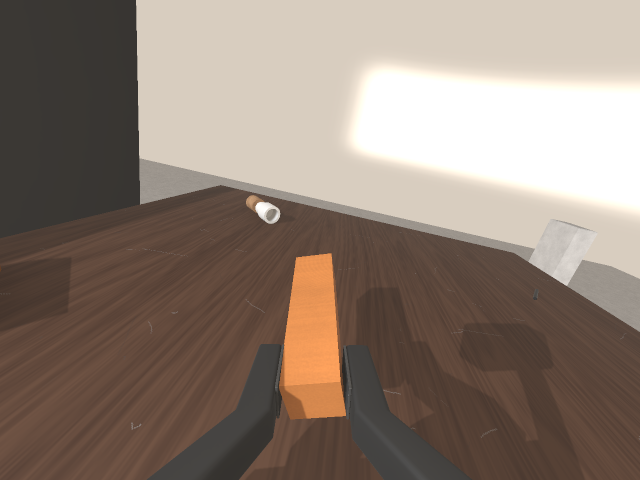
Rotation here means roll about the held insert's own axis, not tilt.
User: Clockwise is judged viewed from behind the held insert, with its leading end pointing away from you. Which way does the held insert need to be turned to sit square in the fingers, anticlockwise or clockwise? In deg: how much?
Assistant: 9 deg clockwise
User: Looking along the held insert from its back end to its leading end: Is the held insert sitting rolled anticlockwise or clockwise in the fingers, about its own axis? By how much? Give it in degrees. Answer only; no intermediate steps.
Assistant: 9 deg anticlockwise
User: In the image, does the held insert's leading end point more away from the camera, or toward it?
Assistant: Away
